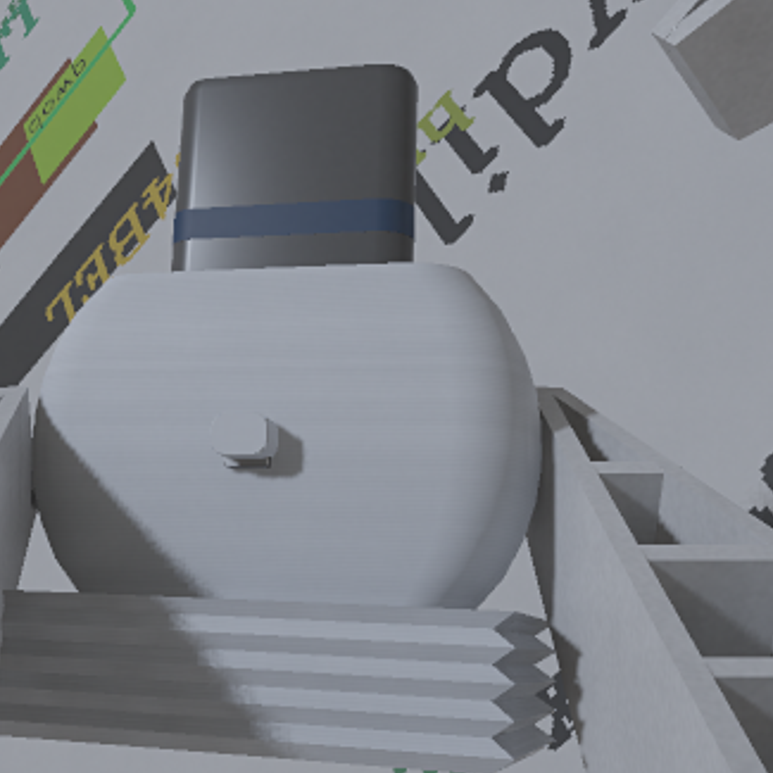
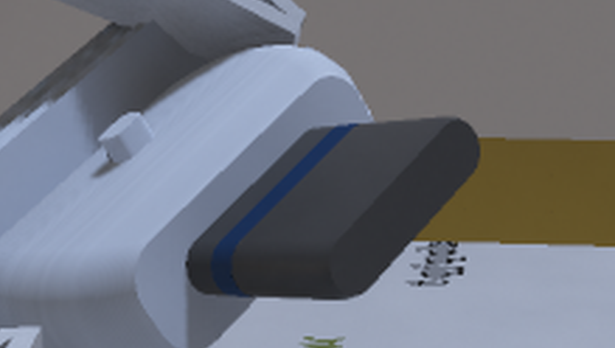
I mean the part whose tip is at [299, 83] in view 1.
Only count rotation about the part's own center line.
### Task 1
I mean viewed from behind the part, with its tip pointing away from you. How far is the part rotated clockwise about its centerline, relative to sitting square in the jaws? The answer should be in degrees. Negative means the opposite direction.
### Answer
-18
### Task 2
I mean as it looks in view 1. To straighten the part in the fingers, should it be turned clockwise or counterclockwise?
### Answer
clockwise
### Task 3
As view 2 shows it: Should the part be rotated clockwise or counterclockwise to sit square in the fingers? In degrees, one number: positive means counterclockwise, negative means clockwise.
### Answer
18
